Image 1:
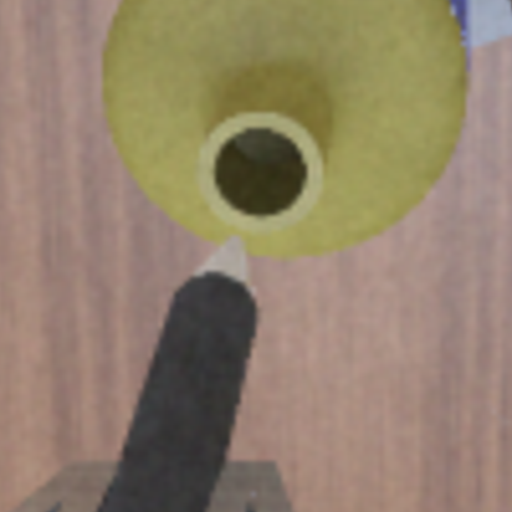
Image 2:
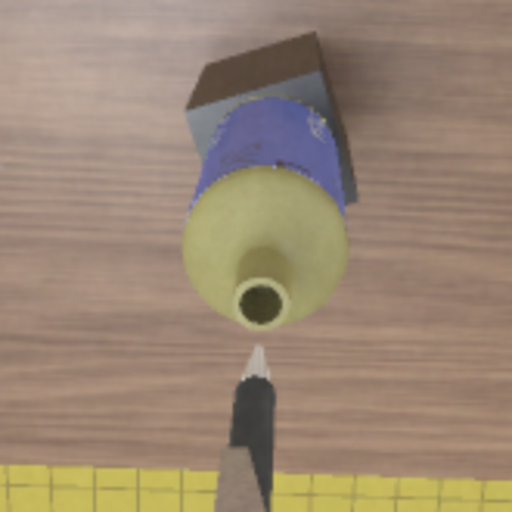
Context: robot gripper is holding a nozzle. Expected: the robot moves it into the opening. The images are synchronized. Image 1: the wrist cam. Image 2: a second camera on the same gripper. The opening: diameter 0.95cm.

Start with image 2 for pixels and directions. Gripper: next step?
It's lined up and straight, so guide it straight in.
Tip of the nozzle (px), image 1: (234, 242)
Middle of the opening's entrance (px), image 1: (260, 172)
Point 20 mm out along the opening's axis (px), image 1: (242, 237)
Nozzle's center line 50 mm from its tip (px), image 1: (170, 470)
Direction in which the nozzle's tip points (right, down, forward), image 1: [0.01, -0.41, 0.91]
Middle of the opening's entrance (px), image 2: (260, 304)
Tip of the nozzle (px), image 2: (258, 348)
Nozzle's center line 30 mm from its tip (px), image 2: (252, 427)
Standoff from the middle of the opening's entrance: 22.1 mm
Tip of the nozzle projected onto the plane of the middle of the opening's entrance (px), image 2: (262, 302)
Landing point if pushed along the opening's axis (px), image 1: (254, 169)
